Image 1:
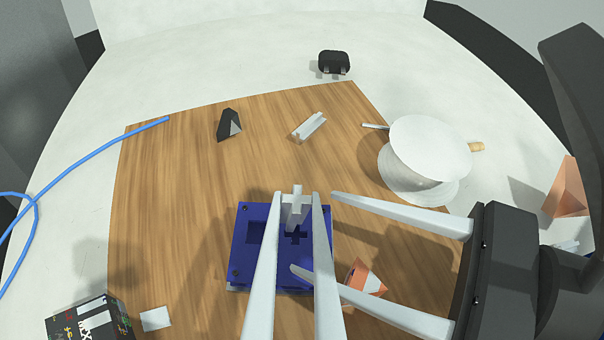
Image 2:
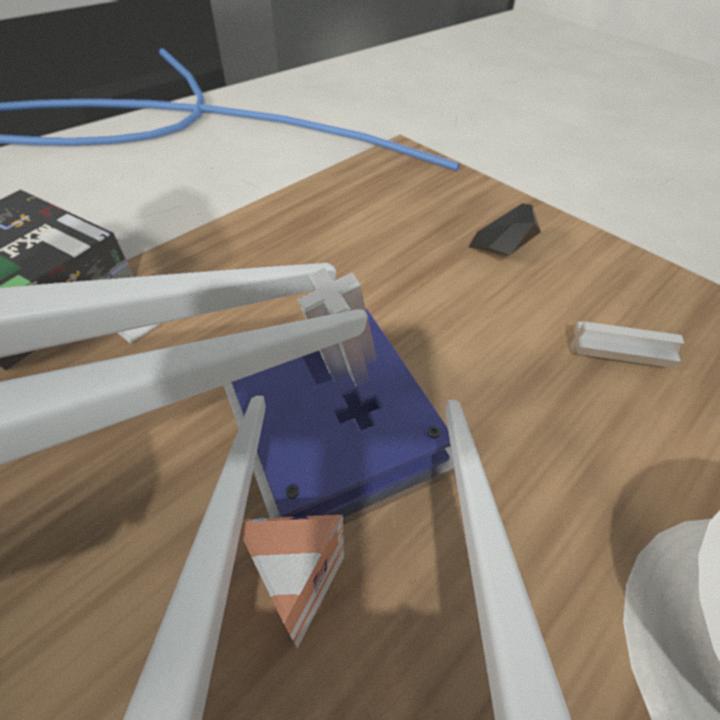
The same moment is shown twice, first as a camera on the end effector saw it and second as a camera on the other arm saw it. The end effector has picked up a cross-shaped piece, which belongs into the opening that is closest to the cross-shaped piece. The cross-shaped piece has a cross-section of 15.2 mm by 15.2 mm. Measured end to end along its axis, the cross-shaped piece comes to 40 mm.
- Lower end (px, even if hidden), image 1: [289, 220]
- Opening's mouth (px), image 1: [295, 233]
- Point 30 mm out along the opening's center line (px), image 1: [296, 211]
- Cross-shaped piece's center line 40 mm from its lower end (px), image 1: [297, 198]
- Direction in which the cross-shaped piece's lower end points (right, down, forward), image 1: [-0.12, 0.44, 0.89]
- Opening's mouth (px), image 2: [358, 409]
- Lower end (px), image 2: [352, 365]
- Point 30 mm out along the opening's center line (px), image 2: [359, 353]
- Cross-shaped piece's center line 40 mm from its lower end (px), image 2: [328, 291]
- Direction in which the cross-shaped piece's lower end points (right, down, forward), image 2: [0.13, 0.46, 0.88]
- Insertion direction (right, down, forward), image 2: [-0.02, 0.63, 0.77]
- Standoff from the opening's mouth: 20 mm
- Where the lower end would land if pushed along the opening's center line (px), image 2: [352, 400]
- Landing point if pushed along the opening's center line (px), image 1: [290, 234]
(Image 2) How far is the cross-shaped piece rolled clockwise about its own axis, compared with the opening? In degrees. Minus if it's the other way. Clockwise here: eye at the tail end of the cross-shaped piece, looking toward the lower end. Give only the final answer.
-1
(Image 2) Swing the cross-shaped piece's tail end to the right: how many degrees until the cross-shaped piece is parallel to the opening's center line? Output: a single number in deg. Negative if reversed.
+9
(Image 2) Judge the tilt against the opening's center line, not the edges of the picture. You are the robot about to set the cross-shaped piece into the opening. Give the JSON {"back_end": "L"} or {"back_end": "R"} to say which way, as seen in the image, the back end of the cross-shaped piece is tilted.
{"back_end": "L"}
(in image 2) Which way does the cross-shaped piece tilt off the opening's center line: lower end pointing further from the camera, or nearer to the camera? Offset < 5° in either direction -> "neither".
Further
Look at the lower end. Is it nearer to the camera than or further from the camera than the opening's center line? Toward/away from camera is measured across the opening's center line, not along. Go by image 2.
Further
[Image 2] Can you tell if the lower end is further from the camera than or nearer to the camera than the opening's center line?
Further
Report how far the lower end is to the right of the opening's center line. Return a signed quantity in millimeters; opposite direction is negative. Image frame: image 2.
-2
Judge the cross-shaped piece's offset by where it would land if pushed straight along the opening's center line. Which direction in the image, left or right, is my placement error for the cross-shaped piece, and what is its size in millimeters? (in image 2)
Left, 2 mm
